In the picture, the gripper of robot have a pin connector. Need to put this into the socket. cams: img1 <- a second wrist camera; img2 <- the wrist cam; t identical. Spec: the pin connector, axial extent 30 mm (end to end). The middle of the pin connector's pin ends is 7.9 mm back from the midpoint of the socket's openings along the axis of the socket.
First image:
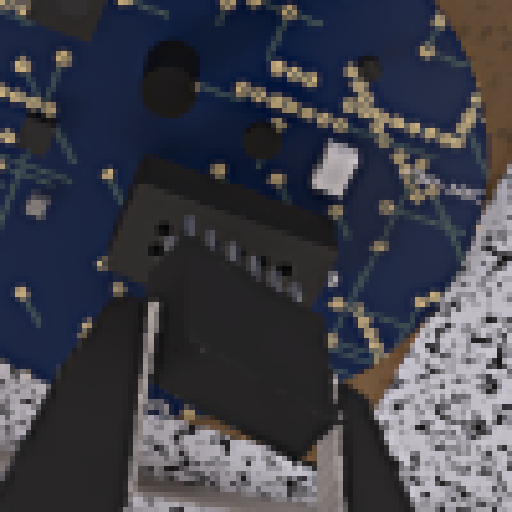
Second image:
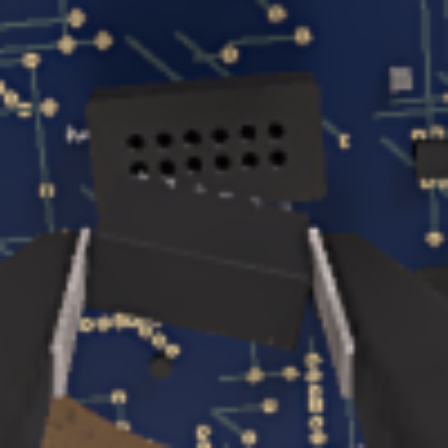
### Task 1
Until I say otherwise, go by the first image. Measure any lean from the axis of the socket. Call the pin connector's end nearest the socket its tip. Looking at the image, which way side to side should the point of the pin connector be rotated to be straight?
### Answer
Right

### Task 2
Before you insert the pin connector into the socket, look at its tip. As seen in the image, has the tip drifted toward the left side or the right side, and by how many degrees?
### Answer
The left side, 3.5 degrees

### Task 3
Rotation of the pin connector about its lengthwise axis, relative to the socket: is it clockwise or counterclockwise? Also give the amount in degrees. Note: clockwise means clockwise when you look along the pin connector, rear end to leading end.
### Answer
clockwise, 16.5°

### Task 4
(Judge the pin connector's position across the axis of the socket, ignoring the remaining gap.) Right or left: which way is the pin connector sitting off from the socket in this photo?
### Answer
right

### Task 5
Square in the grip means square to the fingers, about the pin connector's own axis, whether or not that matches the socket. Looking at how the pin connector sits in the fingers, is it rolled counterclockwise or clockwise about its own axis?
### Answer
clockwise

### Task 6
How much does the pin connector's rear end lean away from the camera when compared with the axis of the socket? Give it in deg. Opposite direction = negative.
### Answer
+0.9

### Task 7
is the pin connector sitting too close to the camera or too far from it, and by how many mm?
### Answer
too close to the camera, 4.8 mm

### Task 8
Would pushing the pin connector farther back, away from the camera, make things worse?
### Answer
No
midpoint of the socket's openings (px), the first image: (220, 261)
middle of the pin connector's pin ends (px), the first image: (234, 263)
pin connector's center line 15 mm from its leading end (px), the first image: (238, 330)
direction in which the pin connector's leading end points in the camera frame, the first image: [-0.05, -0.33, 0.94]
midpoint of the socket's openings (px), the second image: (207, 150)
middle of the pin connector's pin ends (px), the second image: (209, 207)
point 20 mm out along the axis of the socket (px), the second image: (209, 193)
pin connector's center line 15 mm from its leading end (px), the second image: (203, 246)
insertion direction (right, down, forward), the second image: [-0.03, -0.25, 0.97]
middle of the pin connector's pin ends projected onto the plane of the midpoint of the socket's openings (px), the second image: (208, 190)
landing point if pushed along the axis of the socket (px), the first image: (235, 232)
